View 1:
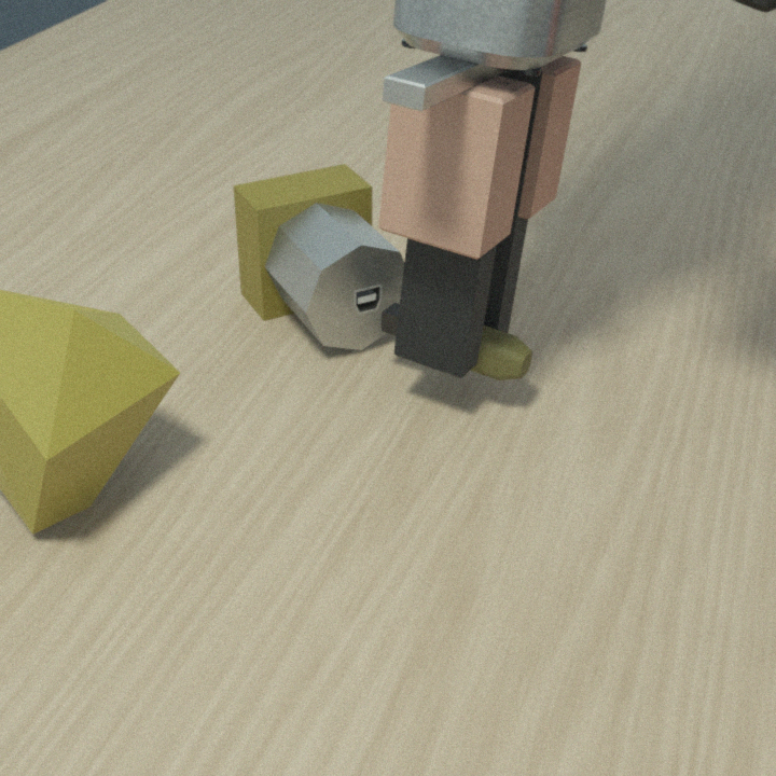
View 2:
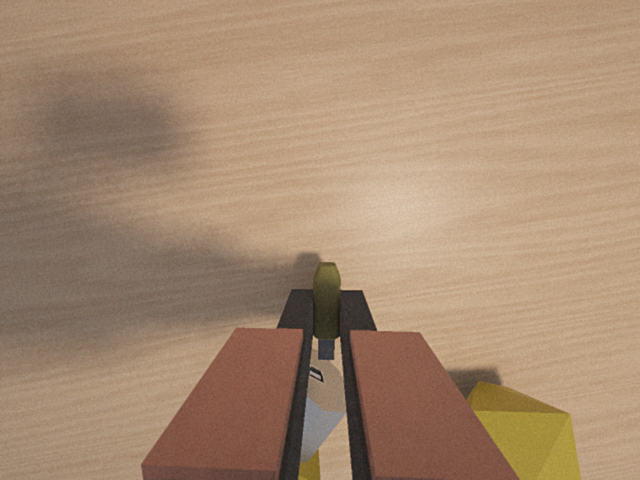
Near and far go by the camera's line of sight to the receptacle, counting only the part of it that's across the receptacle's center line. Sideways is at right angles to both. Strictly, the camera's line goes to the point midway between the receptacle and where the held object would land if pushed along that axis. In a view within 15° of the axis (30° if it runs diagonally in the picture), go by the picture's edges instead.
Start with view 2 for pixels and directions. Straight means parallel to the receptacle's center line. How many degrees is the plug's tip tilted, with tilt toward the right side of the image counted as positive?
30°
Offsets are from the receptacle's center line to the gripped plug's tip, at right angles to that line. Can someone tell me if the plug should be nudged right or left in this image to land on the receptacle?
It should be nudged right.
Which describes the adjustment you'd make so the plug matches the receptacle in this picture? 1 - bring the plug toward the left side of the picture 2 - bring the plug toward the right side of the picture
2
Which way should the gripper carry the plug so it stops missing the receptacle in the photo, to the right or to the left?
It should carry it to the right.
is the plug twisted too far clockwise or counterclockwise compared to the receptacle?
clockwise
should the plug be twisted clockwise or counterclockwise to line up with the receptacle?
counterclockwise
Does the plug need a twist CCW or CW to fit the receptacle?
It needs a 7° twist CCW.
